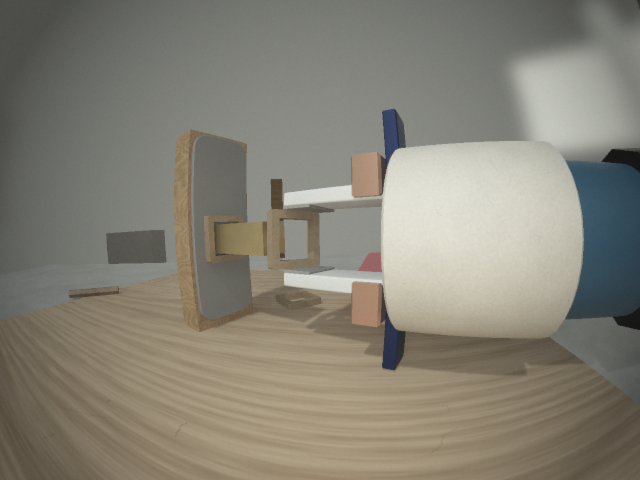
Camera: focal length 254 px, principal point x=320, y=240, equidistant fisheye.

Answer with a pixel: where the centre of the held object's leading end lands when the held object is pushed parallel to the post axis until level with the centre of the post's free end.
x=278, y=239

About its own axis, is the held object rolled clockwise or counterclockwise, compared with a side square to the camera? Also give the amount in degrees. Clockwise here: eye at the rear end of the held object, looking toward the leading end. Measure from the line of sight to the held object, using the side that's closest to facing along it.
1 degree clockwise

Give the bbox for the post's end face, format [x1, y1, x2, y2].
[262, 221, 285, 256]

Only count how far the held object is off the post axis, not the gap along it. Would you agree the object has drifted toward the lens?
No

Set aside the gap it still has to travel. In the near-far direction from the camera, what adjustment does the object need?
Move it nearer the camera.

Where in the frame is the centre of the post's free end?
x=274, y=237

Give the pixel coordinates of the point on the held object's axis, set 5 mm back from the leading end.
x=297, y=239

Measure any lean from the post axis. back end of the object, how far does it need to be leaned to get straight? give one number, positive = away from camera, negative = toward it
+19°

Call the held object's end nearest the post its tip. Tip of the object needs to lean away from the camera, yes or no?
No

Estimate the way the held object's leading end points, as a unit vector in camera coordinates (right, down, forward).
[-0.64, 0.02, 0.77]

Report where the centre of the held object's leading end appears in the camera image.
x=291, y=239

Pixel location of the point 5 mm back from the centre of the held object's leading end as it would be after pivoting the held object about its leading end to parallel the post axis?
x=299, y=239

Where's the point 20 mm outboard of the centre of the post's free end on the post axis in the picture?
x=307, y=237
